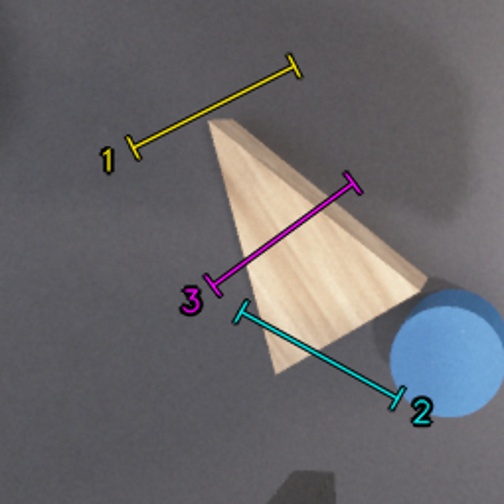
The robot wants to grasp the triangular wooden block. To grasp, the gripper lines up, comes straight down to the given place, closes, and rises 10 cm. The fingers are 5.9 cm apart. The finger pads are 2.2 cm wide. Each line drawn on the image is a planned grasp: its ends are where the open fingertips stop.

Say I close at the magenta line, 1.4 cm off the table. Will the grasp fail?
No.
